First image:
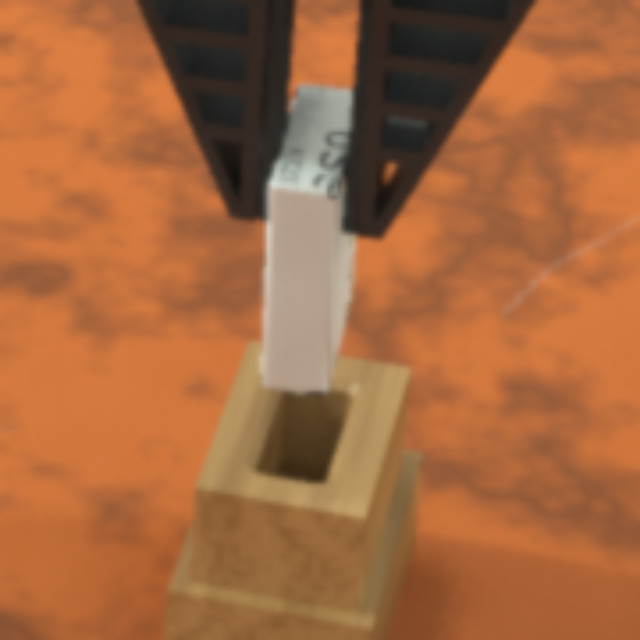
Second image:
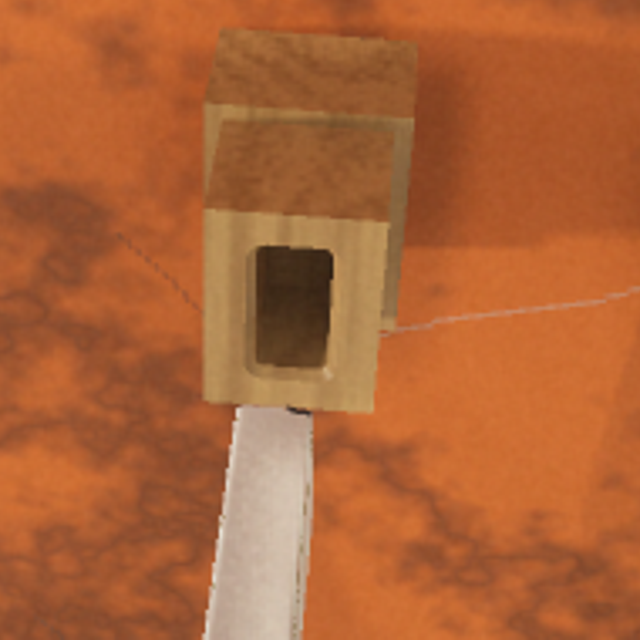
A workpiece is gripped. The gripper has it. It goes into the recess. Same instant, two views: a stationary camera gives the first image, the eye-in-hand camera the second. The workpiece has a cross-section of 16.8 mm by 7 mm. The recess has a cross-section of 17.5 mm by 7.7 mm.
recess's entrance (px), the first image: (305, 426)
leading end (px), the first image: (306, 341)
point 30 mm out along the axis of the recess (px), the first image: (322, 193)
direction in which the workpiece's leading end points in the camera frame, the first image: [0.07, 0.77, 0.63]
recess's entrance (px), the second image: (292, 316)
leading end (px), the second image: (277, 453)
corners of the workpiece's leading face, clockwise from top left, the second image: (242, 404), (307, 407), (309, 498), (248, 495)
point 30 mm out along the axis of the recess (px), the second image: (255, 602)
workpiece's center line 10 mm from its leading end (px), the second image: (264, 559)
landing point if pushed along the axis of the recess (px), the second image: (291, 338)
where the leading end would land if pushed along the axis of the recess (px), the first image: (299, 443)

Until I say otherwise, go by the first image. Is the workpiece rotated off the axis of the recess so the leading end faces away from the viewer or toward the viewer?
away

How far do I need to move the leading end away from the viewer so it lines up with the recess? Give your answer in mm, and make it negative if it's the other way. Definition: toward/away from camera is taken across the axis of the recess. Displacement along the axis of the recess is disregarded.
3.2

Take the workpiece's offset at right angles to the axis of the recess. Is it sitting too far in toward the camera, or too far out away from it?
Too far in toward the camera

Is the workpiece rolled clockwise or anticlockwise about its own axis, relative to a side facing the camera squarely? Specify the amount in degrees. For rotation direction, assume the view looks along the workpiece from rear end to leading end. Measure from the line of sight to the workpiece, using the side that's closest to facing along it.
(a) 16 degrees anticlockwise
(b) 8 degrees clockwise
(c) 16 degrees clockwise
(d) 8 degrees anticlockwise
b
